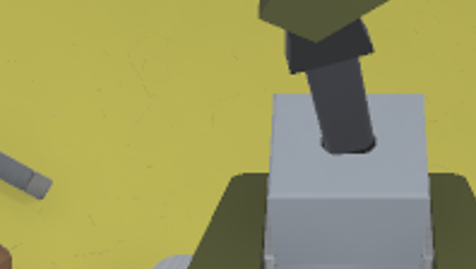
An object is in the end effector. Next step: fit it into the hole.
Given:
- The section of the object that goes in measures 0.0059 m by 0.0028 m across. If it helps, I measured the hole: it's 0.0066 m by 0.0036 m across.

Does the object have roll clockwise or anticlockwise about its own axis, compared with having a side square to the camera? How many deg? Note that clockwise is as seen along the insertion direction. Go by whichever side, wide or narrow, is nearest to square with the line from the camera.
Anticlockwise, 3 deg

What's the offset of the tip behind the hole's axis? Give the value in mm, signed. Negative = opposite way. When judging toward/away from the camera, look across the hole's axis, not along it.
-5.4

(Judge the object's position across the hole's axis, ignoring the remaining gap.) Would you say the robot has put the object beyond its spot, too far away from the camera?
No

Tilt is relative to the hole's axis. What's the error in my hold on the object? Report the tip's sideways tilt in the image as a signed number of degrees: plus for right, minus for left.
8°

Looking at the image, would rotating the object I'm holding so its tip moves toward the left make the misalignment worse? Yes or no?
No

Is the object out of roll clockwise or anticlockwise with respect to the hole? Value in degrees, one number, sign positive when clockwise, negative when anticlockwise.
-13

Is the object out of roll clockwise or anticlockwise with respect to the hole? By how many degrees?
Anticlockwise, 13 deg
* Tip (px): [349, 143]
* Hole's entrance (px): [348, 141]
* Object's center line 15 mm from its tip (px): [330, 55]
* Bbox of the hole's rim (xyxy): [322, 130, 374, 152]
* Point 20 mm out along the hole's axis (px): [348, 27]
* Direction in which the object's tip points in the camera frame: [0.14, 0.55, 0.82]

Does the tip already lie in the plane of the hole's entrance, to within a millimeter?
No
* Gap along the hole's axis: 6.5 mm
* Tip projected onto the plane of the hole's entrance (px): [349, 175]
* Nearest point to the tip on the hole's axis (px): [348, 107]
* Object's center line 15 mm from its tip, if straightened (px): [349, 54]
